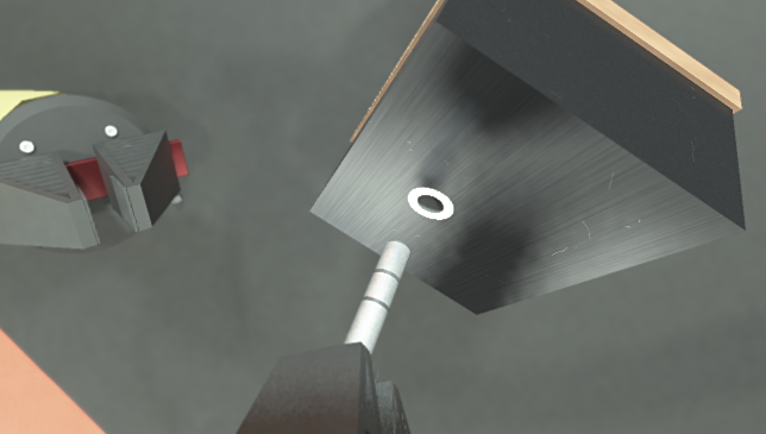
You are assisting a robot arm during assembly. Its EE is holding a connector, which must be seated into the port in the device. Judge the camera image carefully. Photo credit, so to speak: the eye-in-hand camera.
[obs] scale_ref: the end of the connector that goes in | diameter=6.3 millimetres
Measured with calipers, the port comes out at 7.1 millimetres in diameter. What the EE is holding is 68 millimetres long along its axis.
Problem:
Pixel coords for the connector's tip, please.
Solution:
[399, 245]

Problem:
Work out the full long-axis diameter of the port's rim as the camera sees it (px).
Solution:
29 px

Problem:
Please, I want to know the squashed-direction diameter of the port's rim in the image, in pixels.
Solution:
17 px

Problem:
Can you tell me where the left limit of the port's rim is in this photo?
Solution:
[417, 198]

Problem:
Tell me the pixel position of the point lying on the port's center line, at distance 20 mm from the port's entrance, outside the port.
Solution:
[402, 270]

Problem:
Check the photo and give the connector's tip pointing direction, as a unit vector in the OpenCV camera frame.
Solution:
[0.39, -0.74, 0.54]

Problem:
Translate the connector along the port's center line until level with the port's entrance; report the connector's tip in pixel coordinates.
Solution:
[413, 213]

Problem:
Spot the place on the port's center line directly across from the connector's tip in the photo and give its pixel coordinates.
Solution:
[416, 237]

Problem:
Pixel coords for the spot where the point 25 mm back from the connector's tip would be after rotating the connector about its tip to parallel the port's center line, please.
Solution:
[358, 336]

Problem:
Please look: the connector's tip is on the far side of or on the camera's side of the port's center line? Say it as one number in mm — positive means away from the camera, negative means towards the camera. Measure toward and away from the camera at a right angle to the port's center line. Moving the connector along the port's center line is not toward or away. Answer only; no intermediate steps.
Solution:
7.0

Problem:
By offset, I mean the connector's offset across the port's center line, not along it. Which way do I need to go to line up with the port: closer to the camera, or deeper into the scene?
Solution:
Closer to the camera.

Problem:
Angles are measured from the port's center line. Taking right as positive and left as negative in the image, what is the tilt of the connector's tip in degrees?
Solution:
-2°

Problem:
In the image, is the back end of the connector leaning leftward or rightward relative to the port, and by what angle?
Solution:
Rightward, 2°

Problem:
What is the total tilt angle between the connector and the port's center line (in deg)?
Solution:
2°
